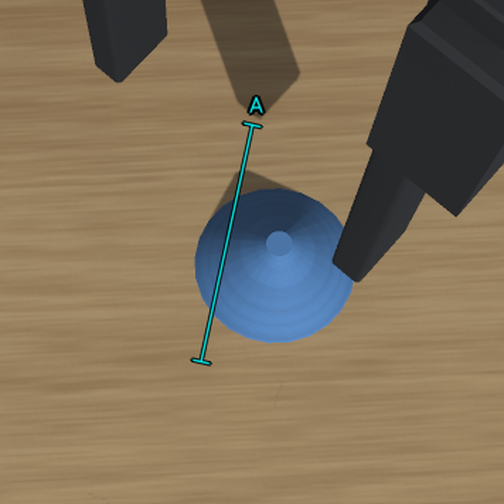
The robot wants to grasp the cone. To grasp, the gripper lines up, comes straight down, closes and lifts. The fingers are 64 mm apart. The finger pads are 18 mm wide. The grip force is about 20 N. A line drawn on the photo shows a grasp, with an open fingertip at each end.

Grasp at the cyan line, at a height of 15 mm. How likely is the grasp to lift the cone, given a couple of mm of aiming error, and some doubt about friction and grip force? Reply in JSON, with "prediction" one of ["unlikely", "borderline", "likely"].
{"prediction": "unlikely"}
